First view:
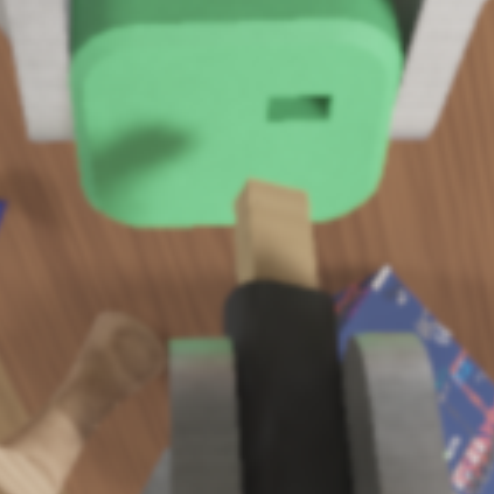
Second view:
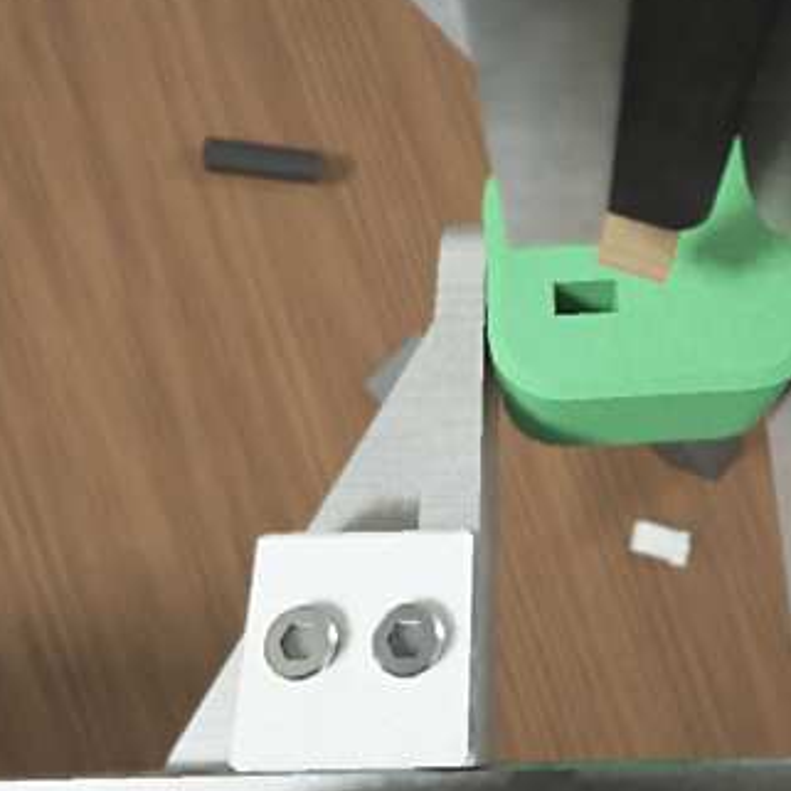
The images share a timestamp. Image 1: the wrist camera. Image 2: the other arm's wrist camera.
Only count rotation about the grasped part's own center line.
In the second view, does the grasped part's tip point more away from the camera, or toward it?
away
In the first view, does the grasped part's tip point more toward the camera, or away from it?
away
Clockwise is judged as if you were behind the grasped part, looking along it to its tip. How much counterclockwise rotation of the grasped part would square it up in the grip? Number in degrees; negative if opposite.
22
